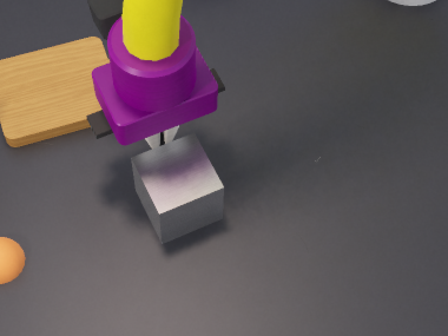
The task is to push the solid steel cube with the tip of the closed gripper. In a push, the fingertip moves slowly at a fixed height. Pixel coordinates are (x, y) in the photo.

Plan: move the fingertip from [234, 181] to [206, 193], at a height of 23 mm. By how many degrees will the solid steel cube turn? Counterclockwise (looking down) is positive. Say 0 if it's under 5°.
-7
